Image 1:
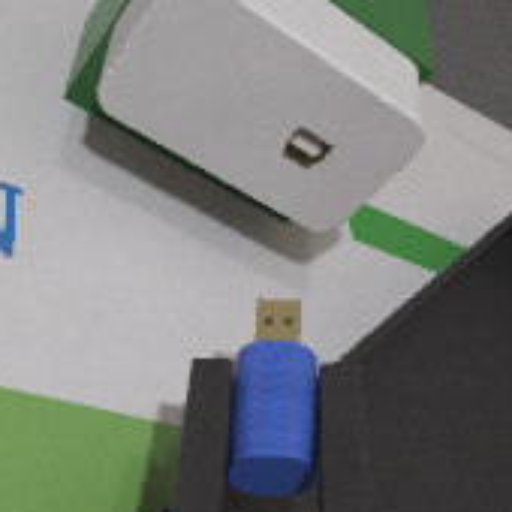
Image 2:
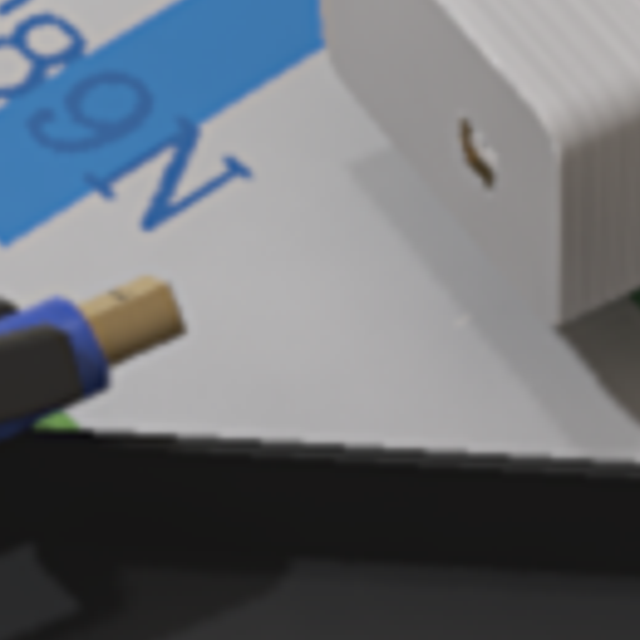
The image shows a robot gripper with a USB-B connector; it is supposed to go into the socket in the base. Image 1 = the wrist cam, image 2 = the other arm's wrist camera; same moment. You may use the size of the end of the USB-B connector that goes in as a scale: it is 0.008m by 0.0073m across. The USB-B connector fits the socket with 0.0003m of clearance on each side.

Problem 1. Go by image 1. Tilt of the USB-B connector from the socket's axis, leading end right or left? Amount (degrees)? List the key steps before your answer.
Leading end at (278, 312)
30 mm back along its center line: (273, 445)
If it were straight, that would be at (273, 445)
The difference has a component of 0.0 px right
At about 6.04 px/mm, that's 0.0 / 6.04 = 0.0 mm
Its rear end leans asin(0.0 / 30) = 0° that way
Final answer: 0°
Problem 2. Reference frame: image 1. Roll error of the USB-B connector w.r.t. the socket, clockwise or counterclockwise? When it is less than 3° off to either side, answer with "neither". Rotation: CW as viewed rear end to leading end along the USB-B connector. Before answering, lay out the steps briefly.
Across its leading end, its midline runs from (257, 311) to (300, 312)
Matched to the socket, that would run from (261, 303) to (295, 320)
So it's rolled about 34° counterclockwise
Final answer: Counterclockwise
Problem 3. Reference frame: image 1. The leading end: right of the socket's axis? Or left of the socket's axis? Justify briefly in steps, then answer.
Leading end at (278, 312), socket at (305, 149)
Gap along the axis ≈ 45.4 mm
Pushed straight in, it lands at (284, 158)
Its miss has a component of 21.2 px left
Scale that way ≈ 4.63 px/mm
Offset = 21.2 / 4.63 = 4.6 mm
Final answer: Left
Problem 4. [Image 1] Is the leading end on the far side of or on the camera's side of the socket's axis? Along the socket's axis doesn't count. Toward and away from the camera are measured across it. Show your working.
Image 1: leading end at (278, 312), socket at (305, 149)
Image 2: leading end at (169, 304), socket at (478, 156)
Let g be the gap along the axis, d the offset away from image 1's camera, and s the offset to the right in image 1
s ≈ -4.6 mm
In image 1 it looks 29.6 mm out along the axis: 0.61 g + 0.79 d + 0.01 s = 29.6
In image 2 it looks 44.2 mm out along the axis: 0.93 g + 0.08 d - 0.35 s = 44.2
Solving: g = 45.6 mm, d = 2.3 mm
Final answer: Far side
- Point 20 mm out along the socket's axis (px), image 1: (304, 211)
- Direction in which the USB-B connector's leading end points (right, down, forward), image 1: [0.01, -0.77, 0.64]
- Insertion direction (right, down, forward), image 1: [0.01, -0.77, 0.64]
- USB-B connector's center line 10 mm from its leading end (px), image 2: (100, 335)
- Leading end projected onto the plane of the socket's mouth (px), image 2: (470, 171)
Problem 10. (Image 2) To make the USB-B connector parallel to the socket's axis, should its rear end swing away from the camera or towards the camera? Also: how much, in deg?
0°
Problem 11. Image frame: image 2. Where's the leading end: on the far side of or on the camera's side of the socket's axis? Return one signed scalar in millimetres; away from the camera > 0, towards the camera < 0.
5.0
